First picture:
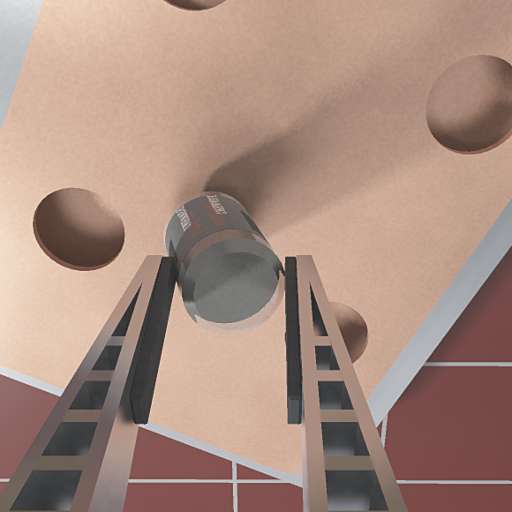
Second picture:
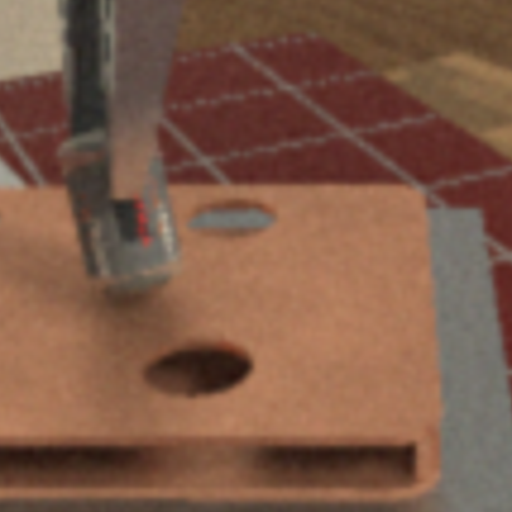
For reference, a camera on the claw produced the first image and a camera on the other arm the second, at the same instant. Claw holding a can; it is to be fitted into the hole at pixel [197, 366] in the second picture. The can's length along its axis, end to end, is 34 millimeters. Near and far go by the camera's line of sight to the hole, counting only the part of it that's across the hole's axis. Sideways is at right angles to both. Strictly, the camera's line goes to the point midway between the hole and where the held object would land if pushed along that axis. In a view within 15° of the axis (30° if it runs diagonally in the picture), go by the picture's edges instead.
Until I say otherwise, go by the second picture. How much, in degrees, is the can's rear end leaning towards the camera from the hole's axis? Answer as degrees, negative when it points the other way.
-14

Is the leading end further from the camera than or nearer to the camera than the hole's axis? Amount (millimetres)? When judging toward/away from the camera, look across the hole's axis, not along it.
29 mm further

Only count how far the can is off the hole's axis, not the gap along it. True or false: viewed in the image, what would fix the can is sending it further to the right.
True

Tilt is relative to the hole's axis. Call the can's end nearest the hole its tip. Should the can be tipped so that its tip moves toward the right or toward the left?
Its tip should move toward the left.

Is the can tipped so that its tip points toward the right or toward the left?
Its tip points toward the right.

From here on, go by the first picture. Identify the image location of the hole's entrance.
[79, 230]

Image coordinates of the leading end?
[206, 230]

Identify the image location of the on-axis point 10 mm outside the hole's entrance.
[67, 248]

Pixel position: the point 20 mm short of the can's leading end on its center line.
[223, 264]

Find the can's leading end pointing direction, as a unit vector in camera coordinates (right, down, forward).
[-0.26, -0.40, 0.88]

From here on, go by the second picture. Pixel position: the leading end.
[138, 284]

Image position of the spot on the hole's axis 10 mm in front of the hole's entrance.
[194, 322]

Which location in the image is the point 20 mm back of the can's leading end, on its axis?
[118, 195]

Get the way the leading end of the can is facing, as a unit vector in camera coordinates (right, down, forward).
[0.18, 0.96, 0.20]

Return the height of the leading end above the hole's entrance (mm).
4

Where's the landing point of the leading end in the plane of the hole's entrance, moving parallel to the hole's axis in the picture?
[139, 300]

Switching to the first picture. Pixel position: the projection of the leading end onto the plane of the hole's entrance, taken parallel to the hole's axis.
[208, 224]

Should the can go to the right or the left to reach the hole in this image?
The left

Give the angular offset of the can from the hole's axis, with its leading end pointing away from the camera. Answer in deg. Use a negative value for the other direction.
9
